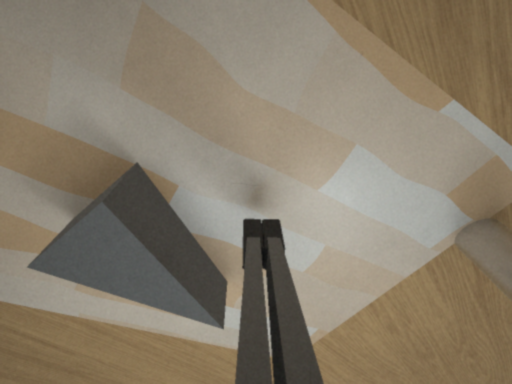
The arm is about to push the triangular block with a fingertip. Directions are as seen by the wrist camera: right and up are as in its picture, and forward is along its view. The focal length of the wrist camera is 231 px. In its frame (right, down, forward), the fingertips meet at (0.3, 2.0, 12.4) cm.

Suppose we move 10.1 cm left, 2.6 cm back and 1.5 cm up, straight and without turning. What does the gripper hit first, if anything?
The triangular block

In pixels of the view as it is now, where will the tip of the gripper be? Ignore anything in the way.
(22, 204)

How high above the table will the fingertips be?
2.6 cm

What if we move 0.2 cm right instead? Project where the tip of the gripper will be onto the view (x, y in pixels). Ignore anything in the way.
(264, 228)

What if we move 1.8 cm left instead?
(227, 229)

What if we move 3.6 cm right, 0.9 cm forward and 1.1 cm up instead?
(322, 208)
